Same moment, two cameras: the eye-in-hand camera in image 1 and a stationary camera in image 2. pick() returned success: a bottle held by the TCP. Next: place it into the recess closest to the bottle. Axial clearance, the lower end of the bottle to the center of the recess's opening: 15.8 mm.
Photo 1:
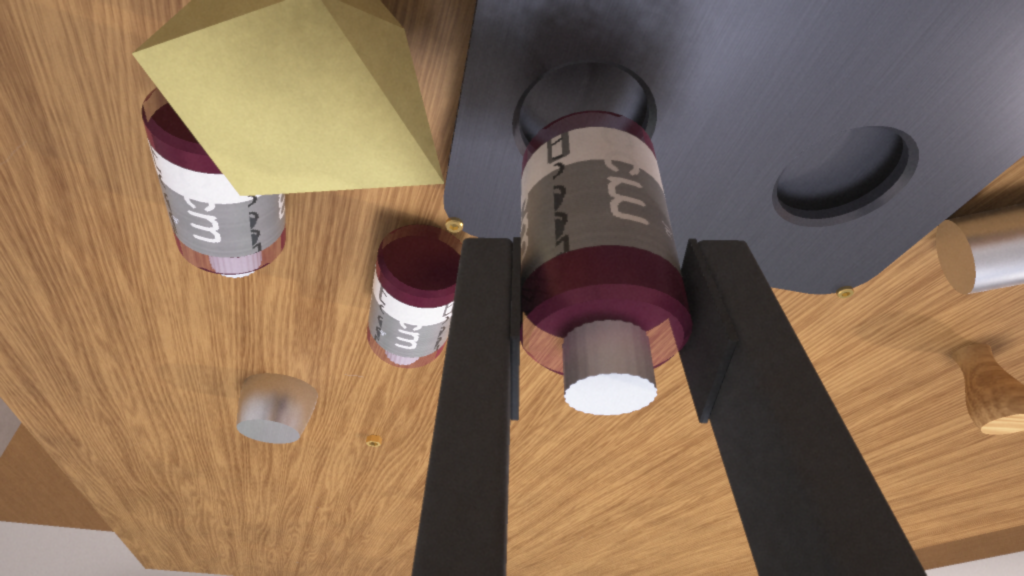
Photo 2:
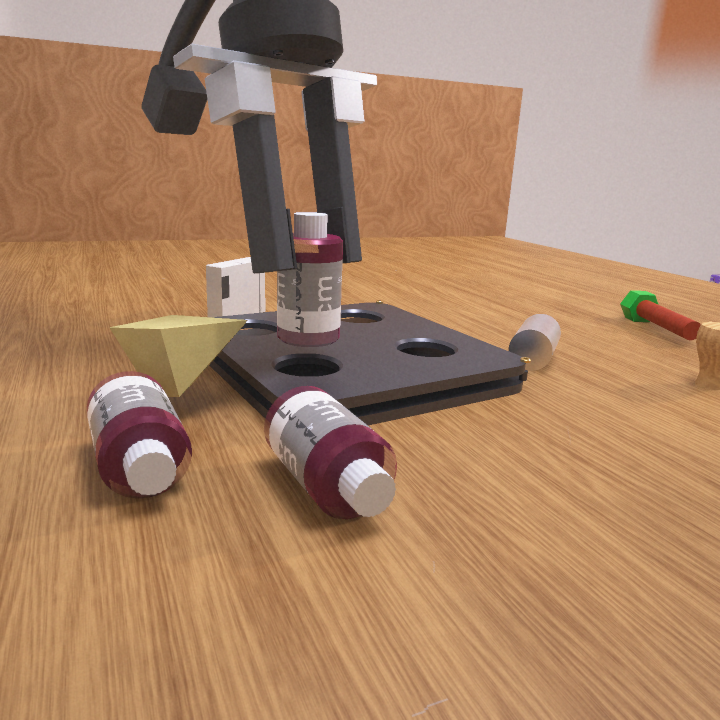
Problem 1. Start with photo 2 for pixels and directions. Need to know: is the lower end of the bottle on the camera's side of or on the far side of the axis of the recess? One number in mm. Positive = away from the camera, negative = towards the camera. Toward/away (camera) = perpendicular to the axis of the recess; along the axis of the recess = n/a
-0.3
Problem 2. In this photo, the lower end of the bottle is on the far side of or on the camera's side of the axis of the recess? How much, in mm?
0.3 mm to the camera's side
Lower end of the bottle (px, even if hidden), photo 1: (587, 162)
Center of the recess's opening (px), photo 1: (583, 126)
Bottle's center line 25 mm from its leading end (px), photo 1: (593, 227)
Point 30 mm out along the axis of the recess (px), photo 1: (590, 196)
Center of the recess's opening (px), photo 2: (307, 364)
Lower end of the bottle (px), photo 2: (308, 338)
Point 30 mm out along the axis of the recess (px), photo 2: (308, 315)
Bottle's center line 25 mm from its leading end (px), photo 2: (309, 296)
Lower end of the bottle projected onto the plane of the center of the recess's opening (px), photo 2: (307, 364)
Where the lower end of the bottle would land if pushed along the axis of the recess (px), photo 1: (583, 127)
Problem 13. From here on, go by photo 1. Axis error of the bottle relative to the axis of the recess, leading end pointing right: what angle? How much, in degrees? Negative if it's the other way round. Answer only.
0.1
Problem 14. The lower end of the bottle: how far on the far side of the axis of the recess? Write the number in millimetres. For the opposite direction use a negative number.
0.4
